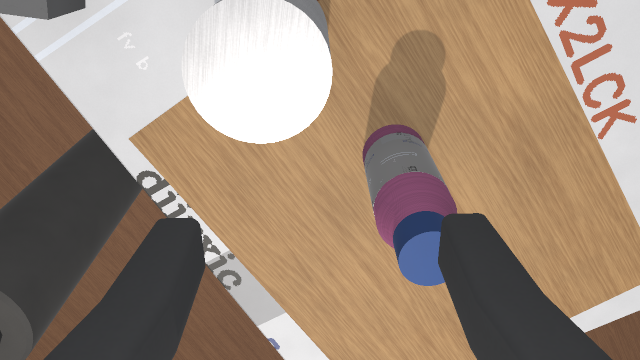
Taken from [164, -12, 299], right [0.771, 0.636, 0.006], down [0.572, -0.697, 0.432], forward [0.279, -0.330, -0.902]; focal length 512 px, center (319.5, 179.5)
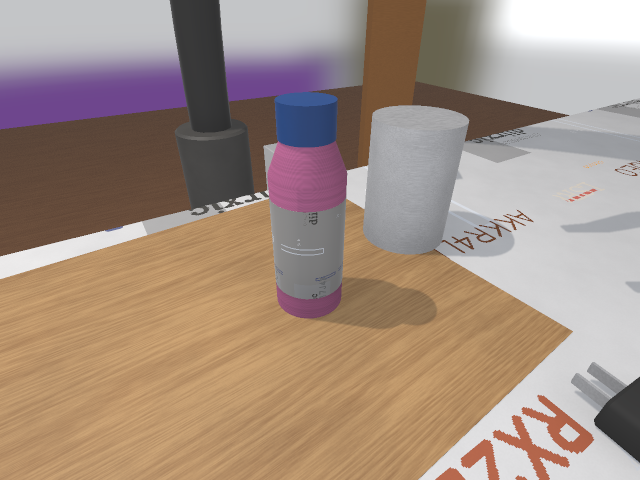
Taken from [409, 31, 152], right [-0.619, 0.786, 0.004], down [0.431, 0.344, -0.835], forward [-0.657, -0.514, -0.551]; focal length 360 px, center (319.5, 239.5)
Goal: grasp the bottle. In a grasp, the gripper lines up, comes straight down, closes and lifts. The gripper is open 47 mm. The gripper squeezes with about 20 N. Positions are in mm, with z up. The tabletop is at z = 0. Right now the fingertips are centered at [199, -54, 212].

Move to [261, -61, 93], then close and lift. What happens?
The fingers miss it, and close on air.

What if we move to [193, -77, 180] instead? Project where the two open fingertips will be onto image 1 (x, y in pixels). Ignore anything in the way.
[162, 220] and [338, 217]

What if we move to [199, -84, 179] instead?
[168, 248] and [337, 245]

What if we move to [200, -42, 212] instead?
[242, 204] and [488, 200]

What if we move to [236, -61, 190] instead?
[321, 291] and [501, 288]

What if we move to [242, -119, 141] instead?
[237, 312] and [357, 310]
